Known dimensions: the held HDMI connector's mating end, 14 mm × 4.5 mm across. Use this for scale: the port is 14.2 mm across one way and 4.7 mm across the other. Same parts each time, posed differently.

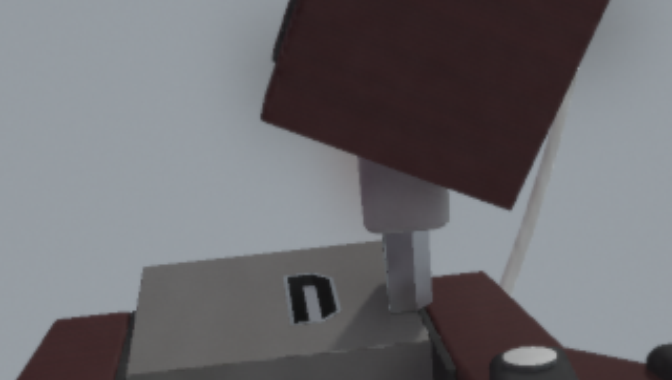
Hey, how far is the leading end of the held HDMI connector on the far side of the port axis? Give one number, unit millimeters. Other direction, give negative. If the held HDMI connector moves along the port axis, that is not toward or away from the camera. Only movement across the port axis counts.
-2

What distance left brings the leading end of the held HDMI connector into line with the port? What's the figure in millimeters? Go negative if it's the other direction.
11

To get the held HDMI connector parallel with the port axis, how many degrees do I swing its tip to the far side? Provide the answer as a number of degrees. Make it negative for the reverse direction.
0.0
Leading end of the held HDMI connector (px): [408, 289]
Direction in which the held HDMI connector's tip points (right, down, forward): [0.08, 0.88, 0.46]

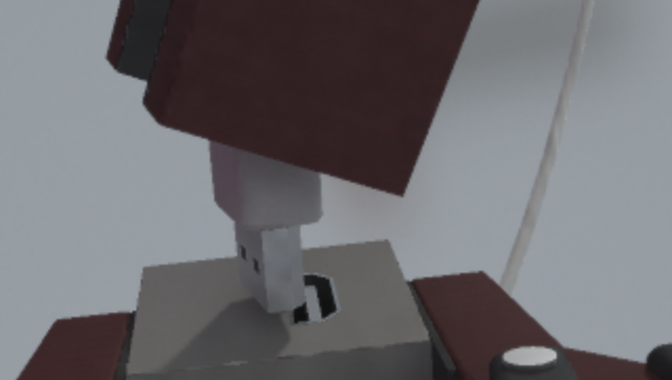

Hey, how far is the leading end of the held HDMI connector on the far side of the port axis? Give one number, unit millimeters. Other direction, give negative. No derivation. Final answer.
-3

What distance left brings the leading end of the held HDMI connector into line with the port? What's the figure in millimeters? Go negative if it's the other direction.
-4

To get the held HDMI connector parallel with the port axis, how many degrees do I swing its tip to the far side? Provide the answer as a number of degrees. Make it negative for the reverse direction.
5.3
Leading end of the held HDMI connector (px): [273, 295]
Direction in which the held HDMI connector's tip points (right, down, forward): [0.06, 0.92, 0.38]

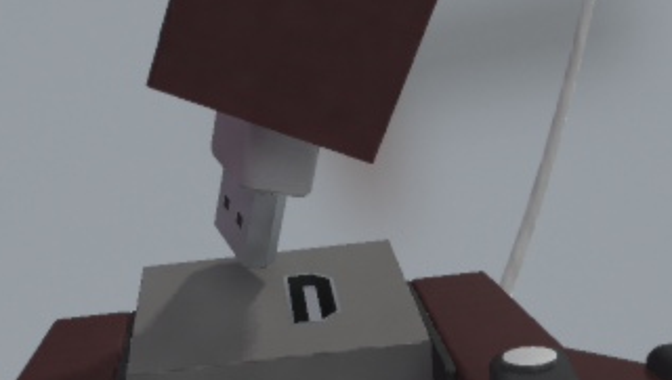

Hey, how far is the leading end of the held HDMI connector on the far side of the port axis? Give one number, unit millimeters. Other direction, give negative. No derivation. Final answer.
13

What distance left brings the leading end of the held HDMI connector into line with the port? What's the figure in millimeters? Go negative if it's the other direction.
-7

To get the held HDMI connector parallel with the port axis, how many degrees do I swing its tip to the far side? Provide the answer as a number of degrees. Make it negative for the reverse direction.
0.4
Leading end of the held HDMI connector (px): [245, 247]
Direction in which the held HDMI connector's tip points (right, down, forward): [-0.20, 0.88, 0.43]

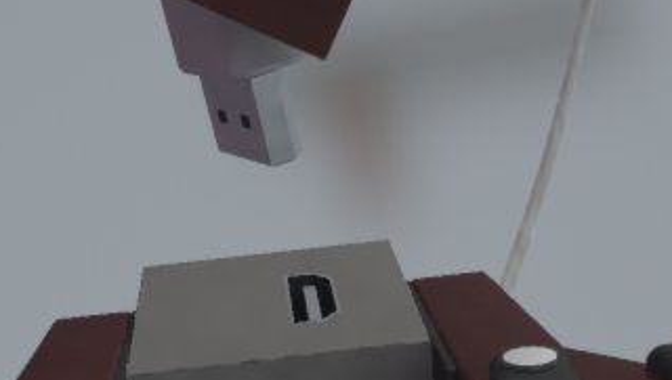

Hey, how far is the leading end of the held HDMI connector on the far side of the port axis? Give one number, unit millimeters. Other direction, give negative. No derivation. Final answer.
0

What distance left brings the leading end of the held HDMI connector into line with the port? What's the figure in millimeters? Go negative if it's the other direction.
-3

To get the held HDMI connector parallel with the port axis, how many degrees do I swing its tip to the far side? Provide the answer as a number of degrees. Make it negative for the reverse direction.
1.8
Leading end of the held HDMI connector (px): [263, 153]
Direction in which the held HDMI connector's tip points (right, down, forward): [0.21, 0.87, 0.44]

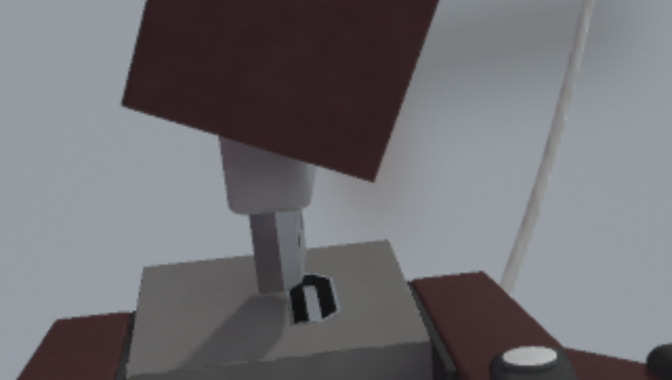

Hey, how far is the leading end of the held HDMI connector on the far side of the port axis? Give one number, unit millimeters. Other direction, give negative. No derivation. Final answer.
1

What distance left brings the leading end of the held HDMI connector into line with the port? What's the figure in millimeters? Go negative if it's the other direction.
-3

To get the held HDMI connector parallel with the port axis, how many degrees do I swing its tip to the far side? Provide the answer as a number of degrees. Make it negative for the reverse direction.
0.0
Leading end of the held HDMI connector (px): [284, 269]
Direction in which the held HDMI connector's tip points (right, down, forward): [0.09, 0.88, 0.46]

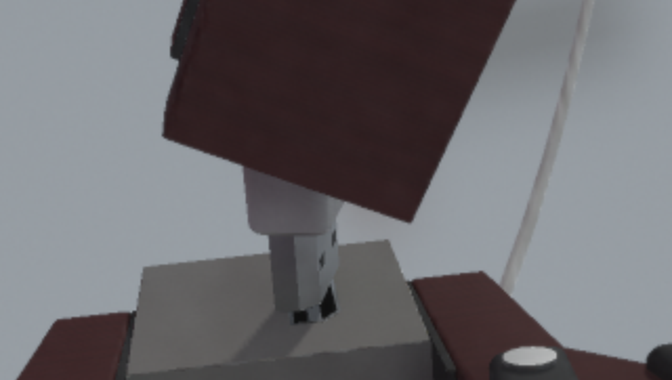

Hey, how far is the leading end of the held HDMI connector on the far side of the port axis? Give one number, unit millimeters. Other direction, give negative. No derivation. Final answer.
0

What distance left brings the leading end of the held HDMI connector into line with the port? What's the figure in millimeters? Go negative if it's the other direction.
0

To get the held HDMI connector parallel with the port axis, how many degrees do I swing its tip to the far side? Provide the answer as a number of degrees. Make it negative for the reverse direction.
-4.1
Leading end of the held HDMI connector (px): [310, 284]
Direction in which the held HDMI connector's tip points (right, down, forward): [0.06, 0.85, 0.53]

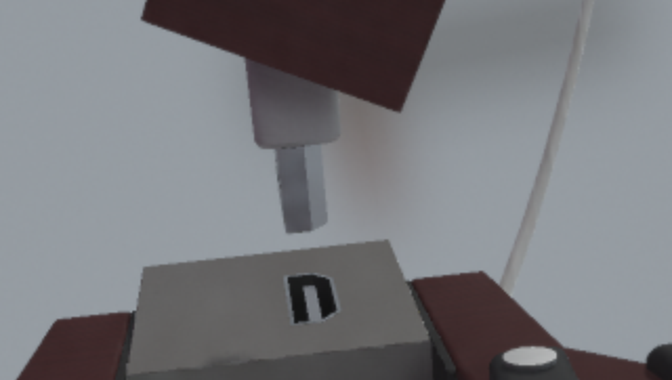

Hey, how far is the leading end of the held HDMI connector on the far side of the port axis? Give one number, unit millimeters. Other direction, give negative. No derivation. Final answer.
0

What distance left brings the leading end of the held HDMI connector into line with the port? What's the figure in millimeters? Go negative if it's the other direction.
0

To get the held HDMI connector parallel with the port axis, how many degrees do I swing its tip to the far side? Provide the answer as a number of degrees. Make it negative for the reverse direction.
0.0
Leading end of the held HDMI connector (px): [303, 212]
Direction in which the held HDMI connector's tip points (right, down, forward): [0.08, 0.88, 0.46]
